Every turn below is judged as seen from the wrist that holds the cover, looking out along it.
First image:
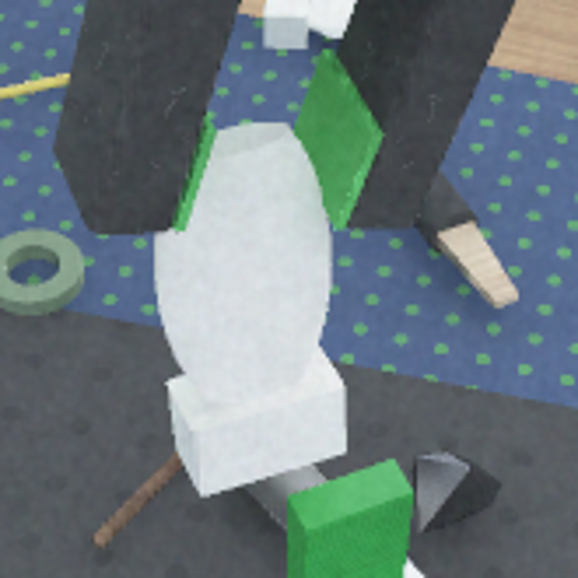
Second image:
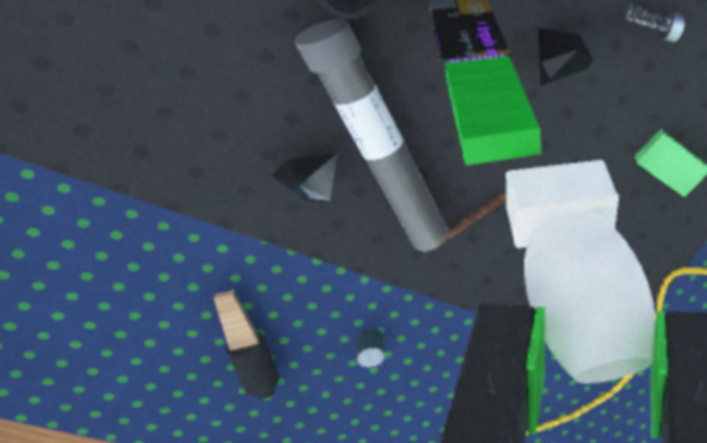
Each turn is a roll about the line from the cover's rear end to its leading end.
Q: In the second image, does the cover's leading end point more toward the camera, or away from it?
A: Away
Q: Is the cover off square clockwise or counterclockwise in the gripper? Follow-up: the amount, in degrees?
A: Clockwise, 3°
